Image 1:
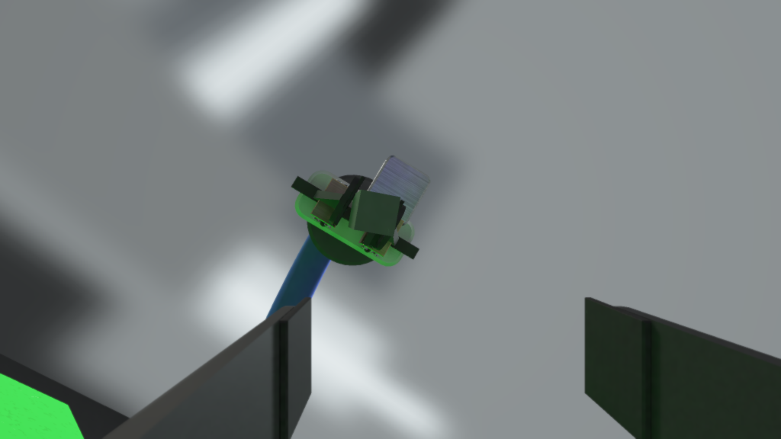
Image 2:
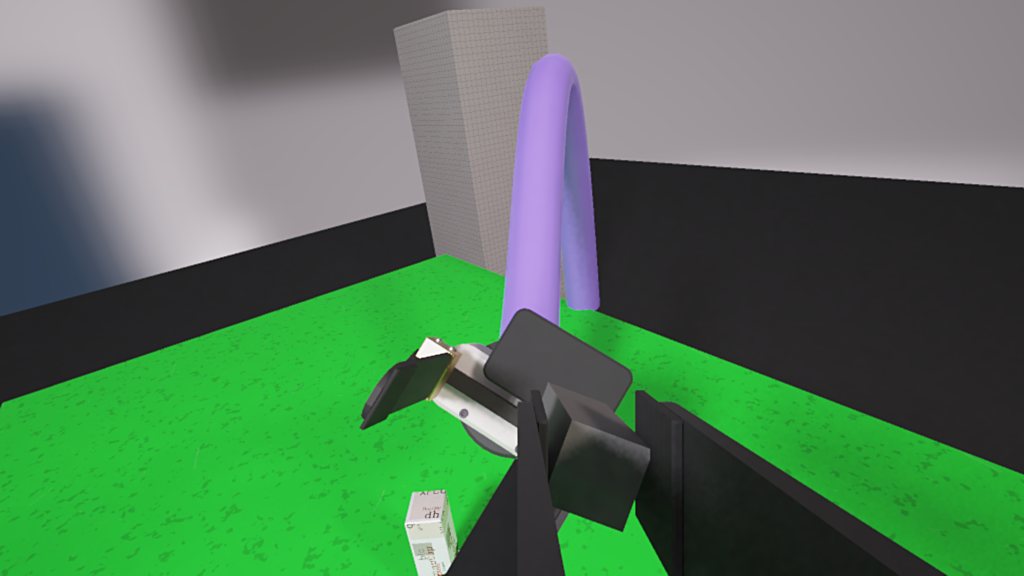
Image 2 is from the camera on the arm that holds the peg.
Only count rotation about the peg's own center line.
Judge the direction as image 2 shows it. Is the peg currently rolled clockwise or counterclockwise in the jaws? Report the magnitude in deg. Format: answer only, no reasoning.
Clockwise, 21°
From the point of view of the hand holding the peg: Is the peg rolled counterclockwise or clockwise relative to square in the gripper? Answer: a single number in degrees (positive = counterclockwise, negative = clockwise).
-21
